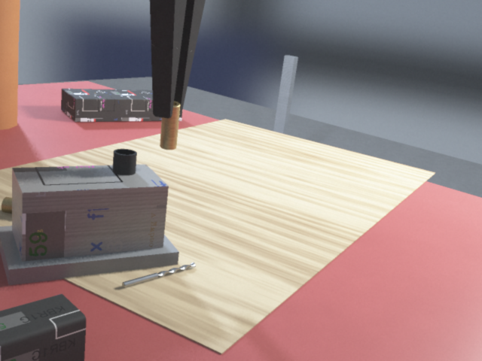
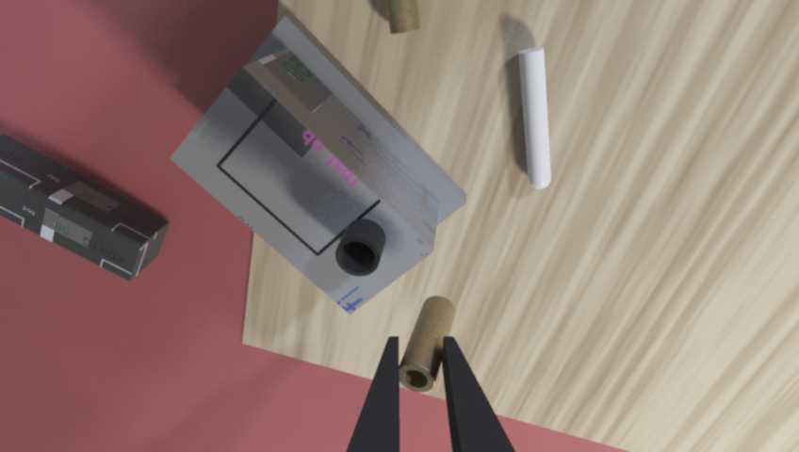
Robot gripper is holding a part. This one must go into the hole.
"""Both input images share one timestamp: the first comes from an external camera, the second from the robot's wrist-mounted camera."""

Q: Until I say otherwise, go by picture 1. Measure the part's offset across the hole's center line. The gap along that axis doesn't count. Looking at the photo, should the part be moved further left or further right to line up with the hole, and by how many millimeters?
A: Further left, 25.6 mm
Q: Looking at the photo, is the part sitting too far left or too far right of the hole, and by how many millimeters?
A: Too far right, 25.6 mm
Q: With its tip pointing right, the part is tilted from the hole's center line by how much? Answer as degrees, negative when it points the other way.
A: 1
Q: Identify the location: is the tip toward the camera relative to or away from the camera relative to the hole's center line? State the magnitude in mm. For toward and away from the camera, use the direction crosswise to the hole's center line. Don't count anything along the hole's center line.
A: away, 16.4 mm
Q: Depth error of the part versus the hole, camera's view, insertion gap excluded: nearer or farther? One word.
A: farther
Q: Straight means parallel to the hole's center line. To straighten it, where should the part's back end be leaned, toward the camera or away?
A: It should be leaned away from the camera.
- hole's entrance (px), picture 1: [125, 151]
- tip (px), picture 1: [168, 146]
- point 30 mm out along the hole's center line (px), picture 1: [128, 102]
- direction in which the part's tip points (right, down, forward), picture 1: [-0.13, 0.87, 0.47]
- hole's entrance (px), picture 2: [357, 257]
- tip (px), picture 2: [439, 309]
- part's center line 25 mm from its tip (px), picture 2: [419, 368]
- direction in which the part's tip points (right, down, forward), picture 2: [0.29, -0.50, 0.82]
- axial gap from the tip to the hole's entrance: 1.0 mm
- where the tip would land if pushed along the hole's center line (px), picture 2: [439, 307]
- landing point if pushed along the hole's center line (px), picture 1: [168, 148]
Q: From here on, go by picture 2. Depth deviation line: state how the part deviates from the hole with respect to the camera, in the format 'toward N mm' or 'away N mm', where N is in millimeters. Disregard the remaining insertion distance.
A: away 11.4 mm
